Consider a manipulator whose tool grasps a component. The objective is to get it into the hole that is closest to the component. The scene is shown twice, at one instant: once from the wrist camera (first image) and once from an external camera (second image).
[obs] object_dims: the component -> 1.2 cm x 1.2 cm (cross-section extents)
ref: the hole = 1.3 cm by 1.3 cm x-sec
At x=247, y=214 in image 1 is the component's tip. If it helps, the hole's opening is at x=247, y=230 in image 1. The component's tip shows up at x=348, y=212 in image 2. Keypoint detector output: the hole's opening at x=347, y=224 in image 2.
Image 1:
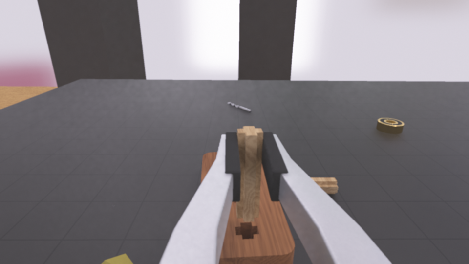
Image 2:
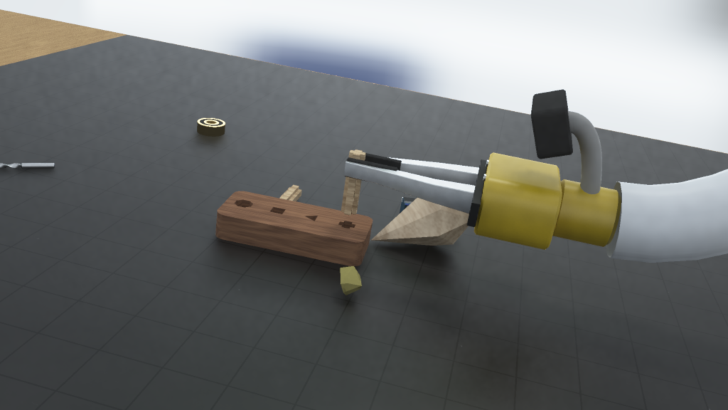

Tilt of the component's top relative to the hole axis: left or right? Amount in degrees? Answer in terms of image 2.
0°
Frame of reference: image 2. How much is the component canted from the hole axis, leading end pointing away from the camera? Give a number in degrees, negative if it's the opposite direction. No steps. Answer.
0
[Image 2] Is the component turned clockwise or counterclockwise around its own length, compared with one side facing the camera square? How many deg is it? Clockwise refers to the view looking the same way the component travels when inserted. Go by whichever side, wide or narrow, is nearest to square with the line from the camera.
Can't tell exactly from this view: probably between 11° clockwise and 20° counterclockwise. A closer look or another angle would help.
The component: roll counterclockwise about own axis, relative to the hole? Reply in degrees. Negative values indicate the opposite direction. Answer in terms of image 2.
0
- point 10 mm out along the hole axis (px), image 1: x=247, y=216
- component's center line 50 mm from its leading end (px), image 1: x=250, y=131
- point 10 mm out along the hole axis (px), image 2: x=348, y=213
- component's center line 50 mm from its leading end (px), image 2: x=357, y=152
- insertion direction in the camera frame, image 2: [-0.14, 0.91, 0.39]
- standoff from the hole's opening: 11.0 mm
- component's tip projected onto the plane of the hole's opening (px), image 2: x=347, y=224
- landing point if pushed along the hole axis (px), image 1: x=246, y=230
